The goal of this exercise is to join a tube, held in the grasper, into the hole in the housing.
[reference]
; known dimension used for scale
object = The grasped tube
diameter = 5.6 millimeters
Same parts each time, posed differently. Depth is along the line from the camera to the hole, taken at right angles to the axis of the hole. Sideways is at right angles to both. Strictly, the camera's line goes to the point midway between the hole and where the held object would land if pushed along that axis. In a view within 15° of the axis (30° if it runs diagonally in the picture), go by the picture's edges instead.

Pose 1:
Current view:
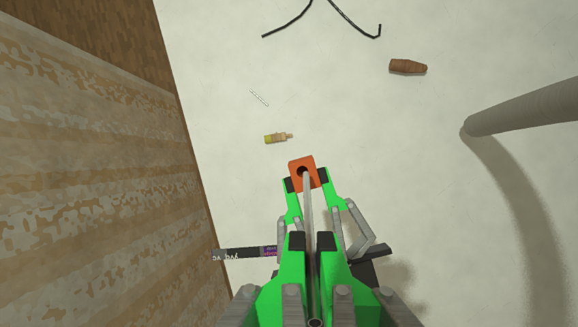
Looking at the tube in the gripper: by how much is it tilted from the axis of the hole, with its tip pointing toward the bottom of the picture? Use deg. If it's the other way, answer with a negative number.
-17.1
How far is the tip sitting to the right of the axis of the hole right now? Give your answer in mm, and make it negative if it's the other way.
3
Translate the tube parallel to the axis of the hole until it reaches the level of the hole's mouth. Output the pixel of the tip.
[305, 172]
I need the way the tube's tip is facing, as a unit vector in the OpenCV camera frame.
[0.03, -0.41, 0.91]

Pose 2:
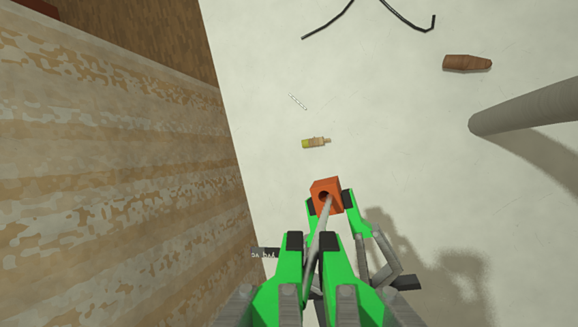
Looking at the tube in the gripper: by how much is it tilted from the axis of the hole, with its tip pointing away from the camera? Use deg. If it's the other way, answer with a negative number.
-1.7
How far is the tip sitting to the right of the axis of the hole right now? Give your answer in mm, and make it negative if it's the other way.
5
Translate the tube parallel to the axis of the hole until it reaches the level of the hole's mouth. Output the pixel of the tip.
[330, 195]
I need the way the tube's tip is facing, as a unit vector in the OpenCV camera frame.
[0.25, -0.19, 0.95]

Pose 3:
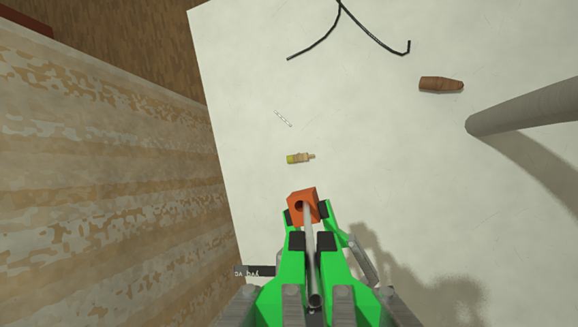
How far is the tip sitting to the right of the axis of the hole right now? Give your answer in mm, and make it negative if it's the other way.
3
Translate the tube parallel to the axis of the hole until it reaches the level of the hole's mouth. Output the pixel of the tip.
[305, 203]
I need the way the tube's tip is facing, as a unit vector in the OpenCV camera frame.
[0.04, -0.13, 0.99]

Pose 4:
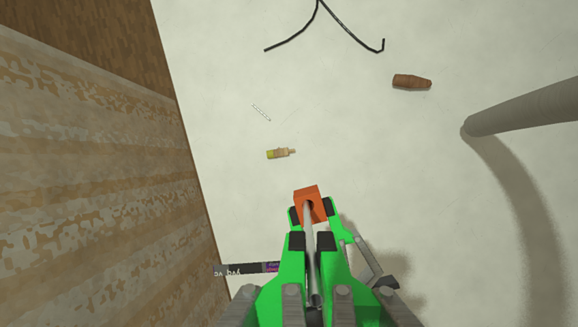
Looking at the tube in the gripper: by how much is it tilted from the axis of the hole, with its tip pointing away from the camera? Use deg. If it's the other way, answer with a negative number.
0.0
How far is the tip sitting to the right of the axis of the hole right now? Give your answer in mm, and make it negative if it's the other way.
-2
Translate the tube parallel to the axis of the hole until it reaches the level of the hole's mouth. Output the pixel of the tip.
[305, 203]
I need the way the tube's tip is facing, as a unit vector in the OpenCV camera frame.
[0.04, -0.13, 0.99]

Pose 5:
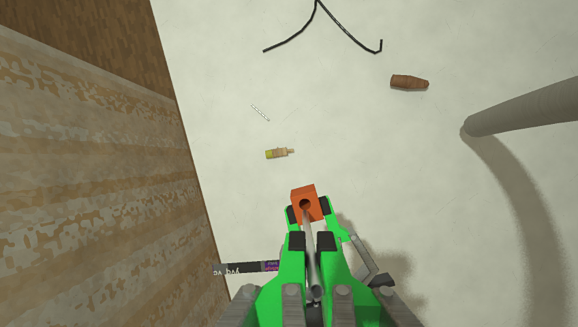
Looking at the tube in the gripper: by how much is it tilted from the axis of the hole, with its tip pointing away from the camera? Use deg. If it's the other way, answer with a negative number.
5.4
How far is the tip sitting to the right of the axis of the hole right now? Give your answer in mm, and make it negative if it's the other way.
-1
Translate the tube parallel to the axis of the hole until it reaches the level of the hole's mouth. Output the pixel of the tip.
[304, 211]
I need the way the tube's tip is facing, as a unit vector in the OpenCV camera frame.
[0.03, -0.03, 1.00]

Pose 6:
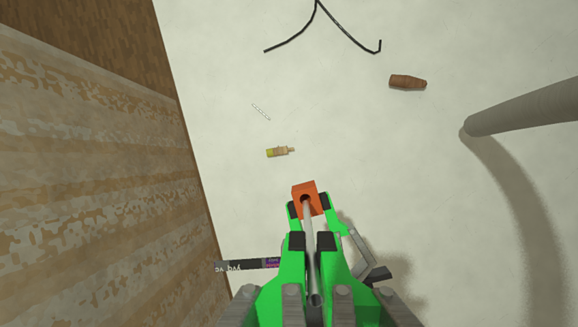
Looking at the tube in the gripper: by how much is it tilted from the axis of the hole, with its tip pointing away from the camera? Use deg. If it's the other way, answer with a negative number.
0.0
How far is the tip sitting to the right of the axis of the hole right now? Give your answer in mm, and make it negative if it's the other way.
0
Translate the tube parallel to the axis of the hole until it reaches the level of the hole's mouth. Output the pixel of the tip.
[305, 199]
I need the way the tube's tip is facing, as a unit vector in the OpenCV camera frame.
[0.04, -0.13, 0.99]

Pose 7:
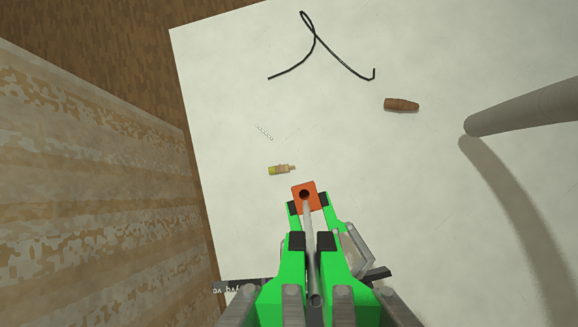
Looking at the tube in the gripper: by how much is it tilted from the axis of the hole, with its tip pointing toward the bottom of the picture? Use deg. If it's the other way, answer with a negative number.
-8.5
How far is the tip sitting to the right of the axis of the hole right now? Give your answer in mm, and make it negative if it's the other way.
1
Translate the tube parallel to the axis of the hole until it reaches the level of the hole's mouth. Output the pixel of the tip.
[305, 199]
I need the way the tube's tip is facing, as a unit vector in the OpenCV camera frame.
[0.04, -0.13, 0.99]

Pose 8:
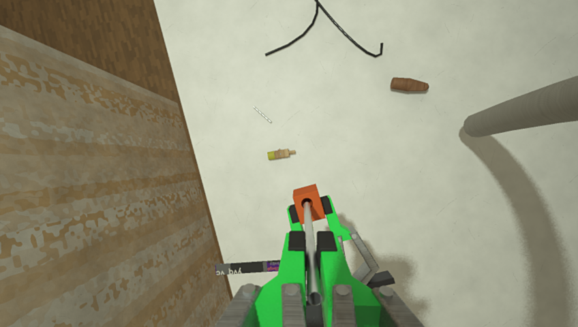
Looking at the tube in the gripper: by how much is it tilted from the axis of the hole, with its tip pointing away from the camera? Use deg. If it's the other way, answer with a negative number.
0.6
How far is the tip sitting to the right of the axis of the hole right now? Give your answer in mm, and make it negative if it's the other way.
0
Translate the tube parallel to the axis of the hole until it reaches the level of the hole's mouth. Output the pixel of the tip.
[306, 201]
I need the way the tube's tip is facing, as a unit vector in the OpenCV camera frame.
[0.05, -0.11, 0.99]
